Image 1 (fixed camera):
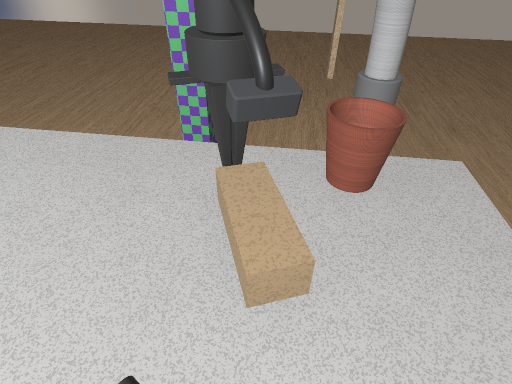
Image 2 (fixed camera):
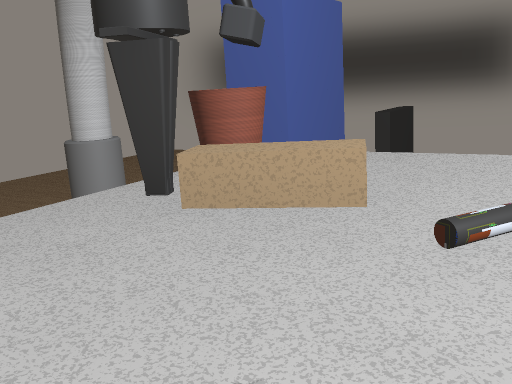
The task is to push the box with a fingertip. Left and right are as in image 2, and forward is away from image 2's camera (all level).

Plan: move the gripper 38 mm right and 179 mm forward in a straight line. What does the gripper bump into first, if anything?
The cup
